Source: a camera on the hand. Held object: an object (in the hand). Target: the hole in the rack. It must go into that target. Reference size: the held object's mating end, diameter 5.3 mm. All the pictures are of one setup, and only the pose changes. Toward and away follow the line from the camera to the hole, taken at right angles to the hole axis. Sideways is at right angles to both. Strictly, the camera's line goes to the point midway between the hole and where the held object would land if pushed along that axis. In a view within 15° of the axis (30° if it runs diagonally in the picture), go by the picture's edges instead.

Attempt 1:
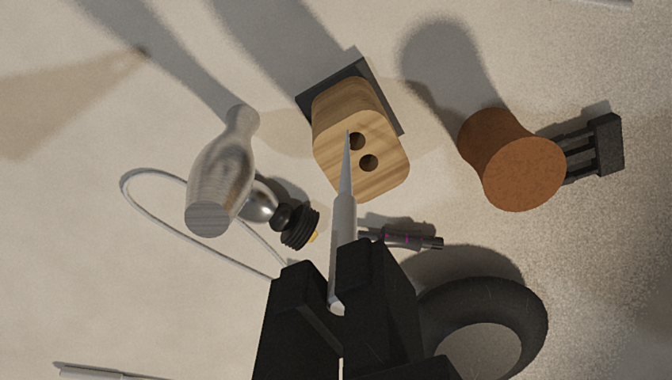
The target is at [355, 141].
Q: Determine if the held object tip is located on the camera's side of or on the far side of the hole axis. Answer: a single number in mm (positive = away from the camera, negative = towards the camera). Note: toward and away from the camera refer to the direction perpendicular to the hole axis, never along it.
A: -9.9

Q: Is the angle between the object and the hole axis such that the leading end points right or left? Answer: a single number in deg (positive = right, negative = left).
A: 7

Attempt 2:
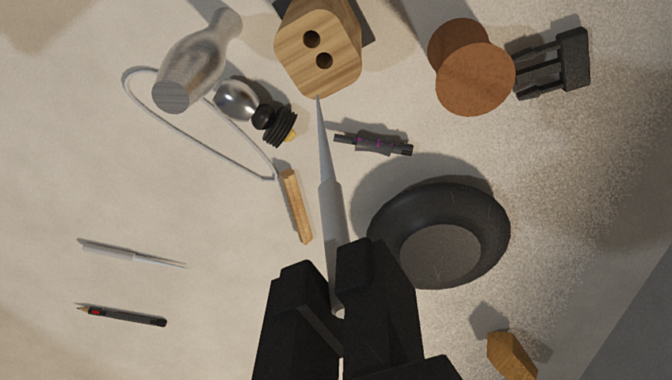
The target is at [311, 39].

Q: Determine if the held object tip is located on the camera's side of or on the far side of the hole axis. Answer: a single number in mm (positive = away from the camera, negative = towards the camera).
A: 0.3

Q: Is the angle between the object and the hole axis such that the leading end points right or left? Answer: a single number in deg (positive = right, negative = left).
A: -11

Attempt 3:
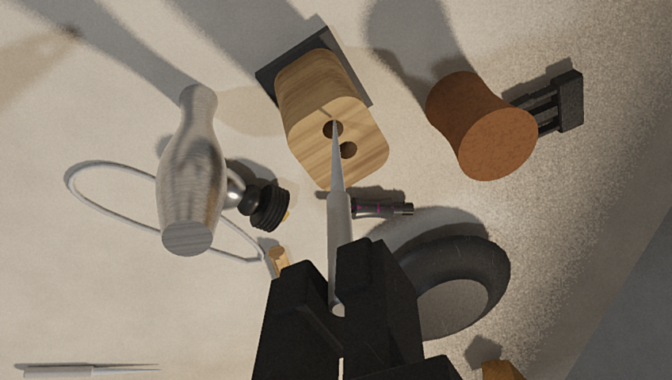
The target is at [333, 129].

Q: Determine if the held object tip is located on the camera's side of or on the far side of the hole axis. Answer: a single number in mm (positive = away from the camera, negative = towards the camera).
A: -4.1

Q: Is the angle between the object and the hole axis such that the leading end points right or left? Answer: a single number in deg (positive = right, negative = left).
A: 11

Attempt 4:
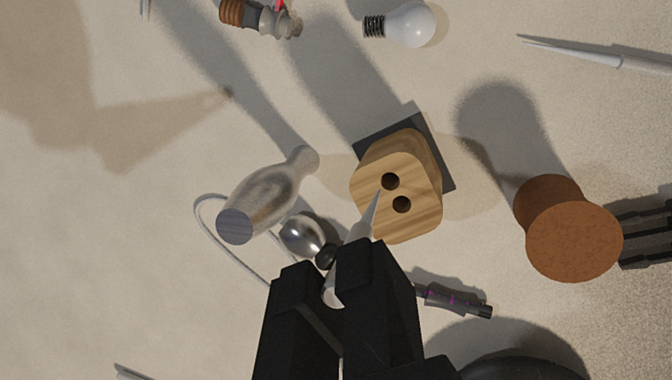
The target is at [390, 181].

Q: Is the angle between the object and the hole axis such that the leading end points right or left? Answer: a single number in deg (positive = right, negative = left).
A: 1

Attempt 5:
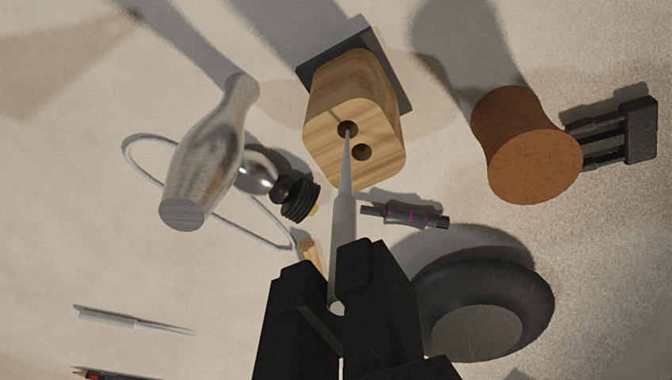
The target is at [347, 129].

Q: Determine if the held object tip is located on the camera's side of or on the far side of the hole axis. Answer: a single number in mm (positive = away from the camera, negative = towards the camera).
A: 0.0

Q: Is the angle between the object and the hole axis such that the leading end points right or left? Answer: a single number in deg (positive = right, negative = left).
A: 0

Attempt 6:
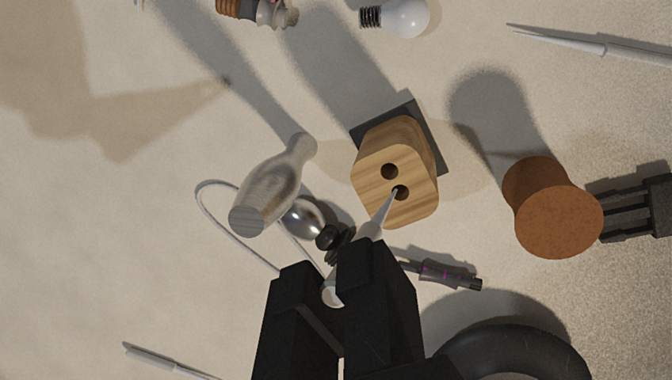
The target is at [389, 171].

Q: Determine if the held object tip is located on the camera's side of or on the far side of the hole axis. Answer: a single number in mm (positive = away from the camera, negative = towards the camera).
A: -2.4

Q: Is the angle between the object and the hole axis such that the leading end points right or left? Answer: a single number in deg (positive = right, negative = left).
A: 8

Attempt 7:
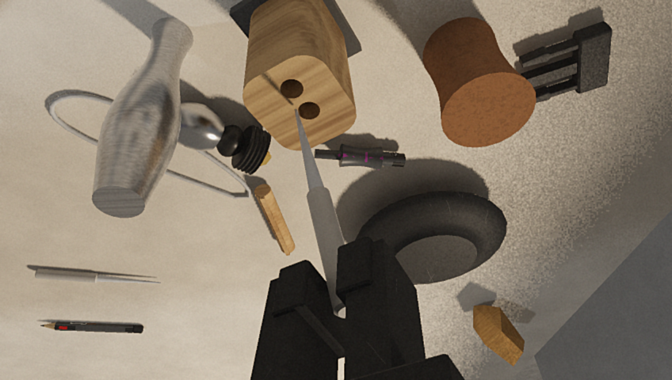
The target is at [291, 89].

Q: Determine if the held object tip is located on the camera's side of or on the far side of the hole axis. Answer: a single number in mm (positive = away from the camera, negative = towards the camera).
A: 8.6

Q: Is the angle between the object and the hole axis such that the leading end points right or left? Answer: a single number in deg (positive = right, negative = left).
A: -8

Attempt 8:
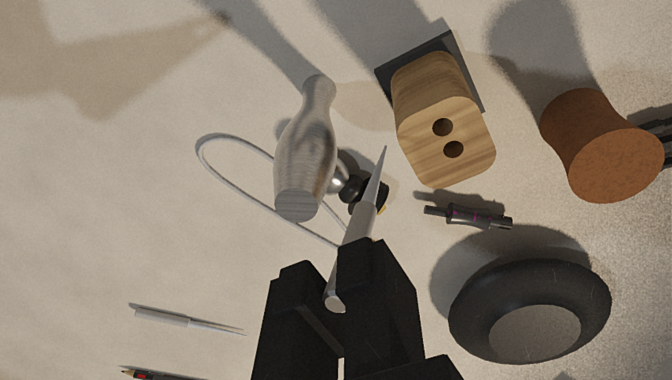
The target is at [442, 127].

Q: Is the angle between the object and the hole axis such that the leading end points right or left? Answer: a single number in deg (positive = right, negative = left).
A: 9
